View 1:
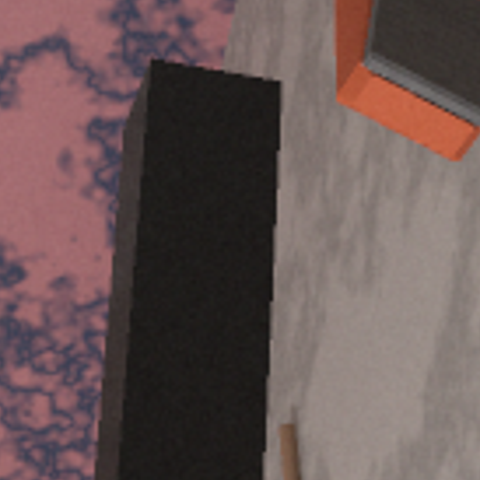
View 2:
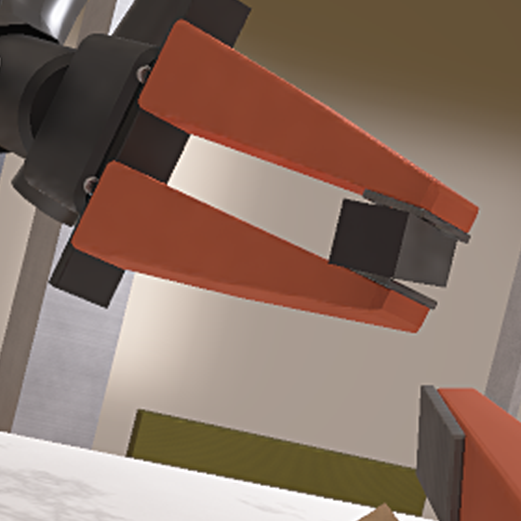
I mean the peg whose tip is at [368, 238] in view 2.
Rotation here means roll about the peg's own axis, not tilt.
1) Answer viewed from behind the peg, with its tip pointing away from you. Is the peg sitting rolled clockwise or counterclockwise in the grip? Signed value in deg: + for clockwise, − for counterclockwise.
12.4
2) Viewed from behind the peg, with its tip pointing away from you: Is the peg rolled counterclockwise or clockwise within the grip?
clockwise
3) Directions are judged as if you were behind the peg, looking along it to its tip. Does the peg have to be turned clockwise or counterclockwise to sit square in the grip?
counterclockwise
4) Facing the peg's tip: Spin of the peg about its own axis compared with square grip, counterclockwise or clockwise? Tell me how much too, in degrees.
counterclockwise, 12.4 degrees
